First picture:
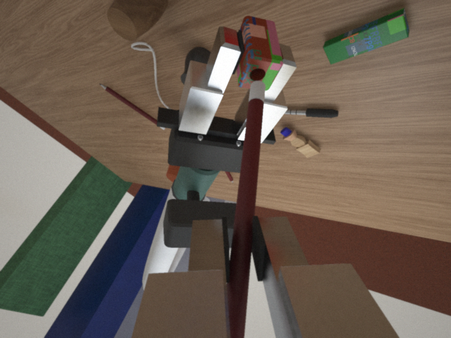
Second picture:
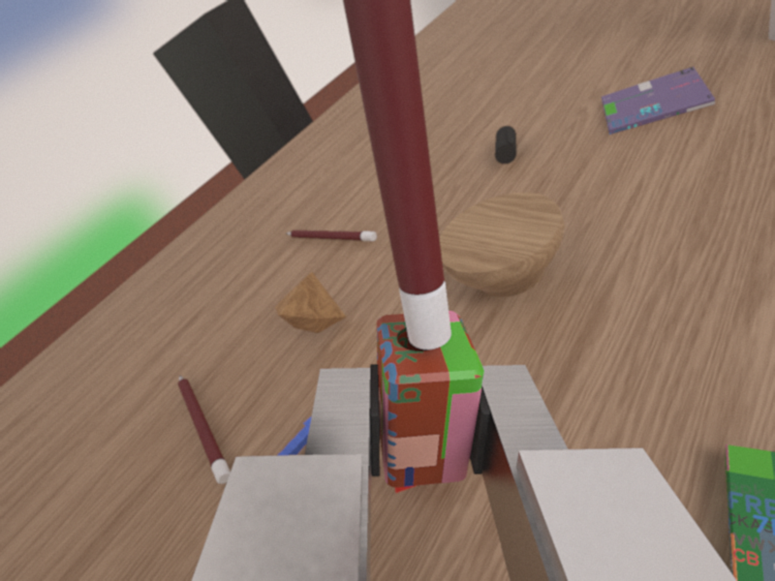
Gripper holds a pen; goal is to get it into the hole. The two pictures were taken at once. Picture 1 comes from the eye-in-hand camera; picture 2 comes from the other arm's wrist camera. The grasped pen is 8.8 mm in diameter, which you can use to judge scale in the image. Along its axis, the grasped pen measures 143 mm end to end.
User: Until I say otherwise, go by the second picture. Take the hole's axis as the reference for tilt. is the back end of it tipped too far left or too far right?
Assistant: left
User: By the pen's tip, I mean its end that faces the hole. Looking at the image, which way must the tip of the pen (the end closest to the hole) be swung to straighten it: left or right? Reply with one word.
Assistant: left
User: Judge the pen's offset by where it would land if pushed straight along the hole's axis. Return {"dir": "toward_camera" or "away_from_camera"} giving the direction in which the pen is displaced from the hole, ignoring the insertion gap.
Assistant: {"dir": "toward_camera"}
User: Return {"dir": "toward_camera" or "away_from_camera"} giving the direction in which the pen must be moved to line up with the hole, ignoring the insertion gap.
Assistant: {"dir": "away_from_camera"}
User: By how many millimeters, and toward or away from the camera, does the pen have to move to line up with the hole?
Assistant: 4.0 mm away from the camera.
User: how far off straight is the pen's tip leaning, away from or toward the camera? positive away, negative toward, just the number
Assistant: +4°
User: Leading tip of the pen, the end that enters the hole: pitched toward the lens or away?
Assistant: Away
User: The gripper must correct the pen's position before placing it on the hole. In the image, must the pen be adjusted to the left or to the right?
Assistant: To the left
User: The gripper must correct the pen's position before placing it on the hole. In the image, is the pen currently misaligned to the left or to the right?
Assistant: To the right
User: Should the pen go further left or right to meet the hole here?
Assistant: left
